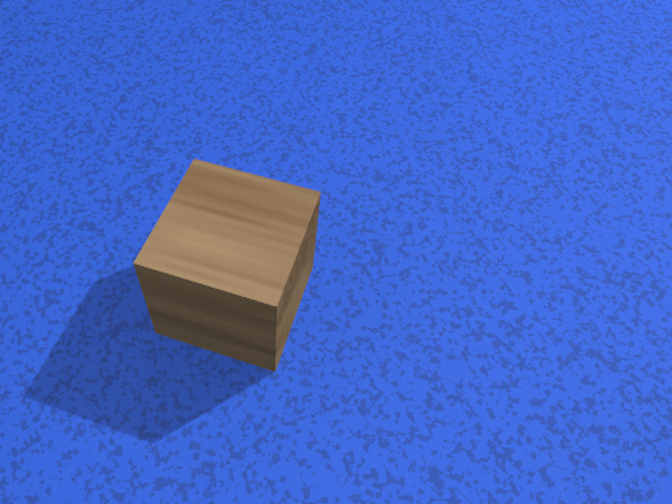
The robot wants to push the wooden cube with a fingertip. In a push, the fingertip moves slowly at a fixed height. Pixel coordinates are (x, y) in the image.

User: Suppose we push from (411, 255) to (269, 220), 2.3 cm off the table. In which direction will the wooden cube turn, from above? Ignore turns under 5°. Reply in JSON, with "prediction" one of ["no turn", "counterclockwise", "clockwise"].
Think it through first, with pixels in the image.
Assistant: In the image, it goes mostly left.
The center of mass is at (234, 265). Projected to the push's height, it's at (234, 256).
The push's line passes above the center of mass.
Pushing left, above the center of mass, turns it counterclockwise.
Answer: {"prediction": "counterclockwise"}
